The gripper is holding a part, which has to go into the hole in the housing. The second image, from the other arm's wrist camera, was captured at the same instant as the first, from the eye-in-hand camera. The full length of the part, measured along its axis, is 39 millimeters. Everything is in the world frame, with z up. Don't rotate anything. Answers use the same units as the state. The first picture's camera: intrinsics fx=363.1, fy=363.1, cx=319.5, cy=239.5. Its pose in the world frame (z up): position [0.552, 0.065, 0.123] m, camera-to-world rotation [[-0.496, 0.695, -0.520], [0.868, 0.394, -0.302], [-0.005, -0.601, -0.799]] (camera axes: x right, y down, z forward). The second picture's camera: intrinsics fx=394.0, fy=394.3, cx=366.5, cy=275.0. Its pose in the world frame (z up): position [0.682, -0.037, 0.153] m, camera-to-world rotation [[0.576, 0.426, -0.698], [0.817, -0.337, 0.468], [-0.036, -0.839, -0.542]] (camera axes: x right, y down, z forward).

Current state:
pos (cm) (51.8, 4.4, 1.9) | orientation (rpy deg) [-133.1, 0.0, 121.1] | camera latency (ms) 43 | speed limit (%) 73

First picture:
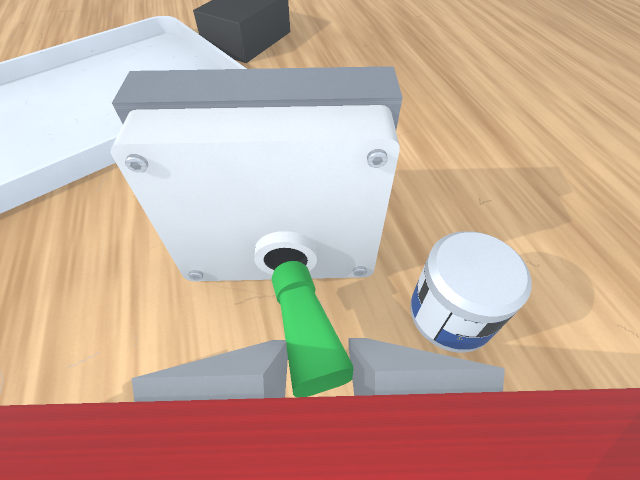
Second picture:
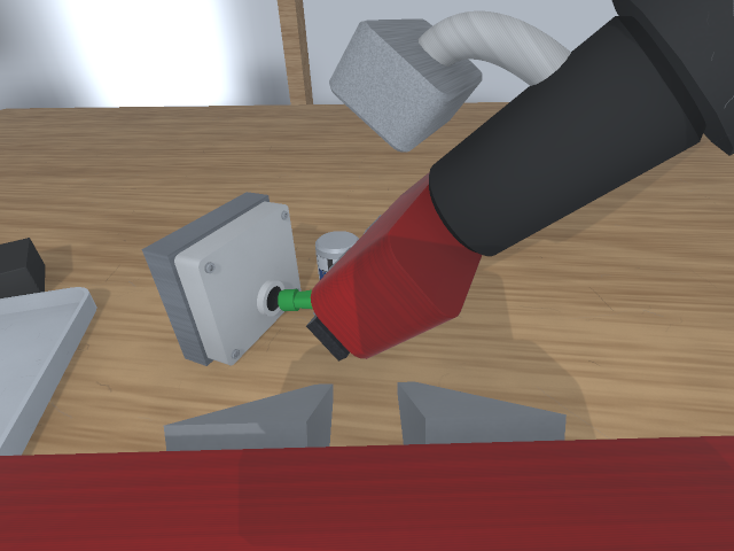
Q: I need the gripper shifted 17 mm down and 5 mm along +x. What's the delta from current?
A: (0.5, 0.0, -1.7)
